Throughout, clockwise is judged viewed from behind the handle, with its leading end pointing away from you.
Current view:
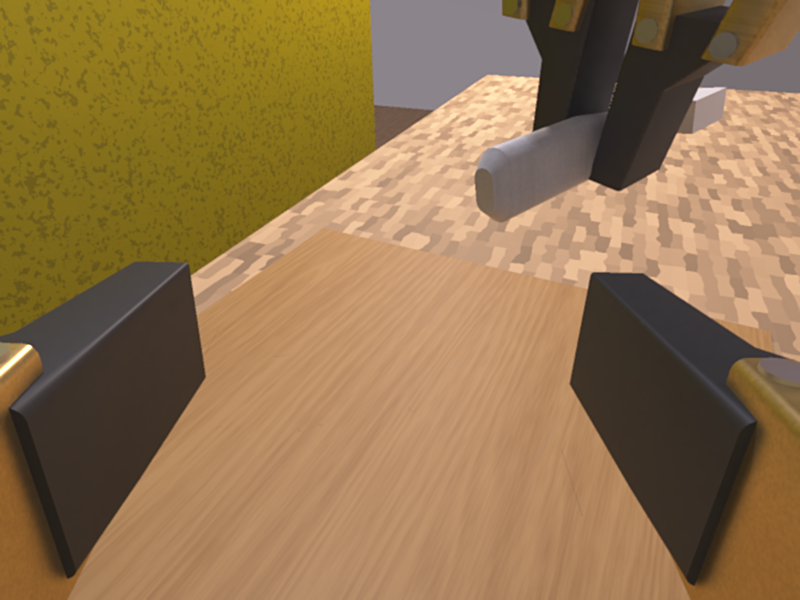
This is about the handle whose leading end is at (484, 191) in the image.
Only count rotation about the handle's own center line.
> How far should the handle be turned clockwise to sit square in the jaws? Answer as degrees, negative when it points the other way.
-16
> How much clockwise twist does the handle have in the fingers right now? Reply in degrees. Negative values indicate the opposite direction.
16
